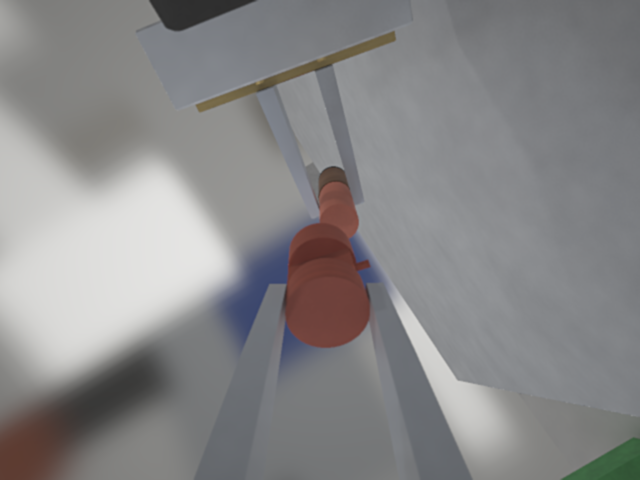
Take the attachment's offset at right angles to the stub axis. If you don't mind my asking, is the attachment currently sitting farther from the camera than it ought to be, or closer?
farther
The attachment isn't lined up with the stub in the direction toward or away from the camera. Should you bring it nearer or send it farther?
Nearer
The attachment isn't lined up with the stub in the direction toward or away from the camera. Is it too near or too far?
Too far
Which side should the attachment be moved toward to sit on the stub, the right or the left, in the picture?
right
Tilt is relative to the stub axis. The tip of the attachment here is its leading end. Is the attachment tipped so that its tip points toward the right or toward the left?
Its tip points toward the left.
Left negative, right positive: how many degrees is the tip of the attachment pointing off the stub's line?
-3°
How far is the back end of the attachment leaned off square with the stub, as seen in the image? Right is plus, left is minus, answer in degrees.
3°
